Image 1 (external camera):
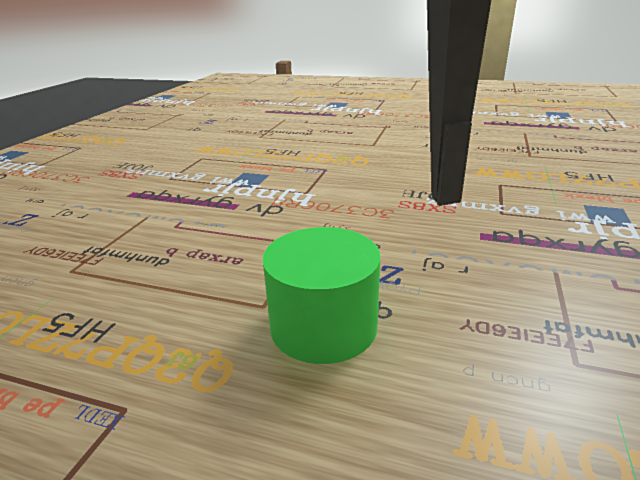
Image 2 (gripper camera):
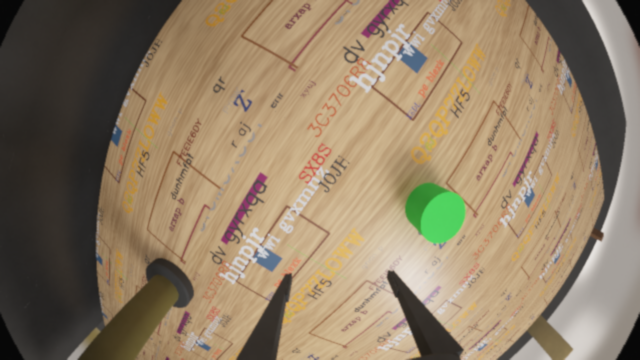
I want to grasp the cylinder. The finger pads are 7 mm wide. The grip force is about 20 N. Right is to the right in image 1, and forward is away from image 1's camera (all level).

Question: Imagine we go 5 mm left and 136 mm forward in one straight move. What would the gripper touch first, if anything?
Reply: Nothing
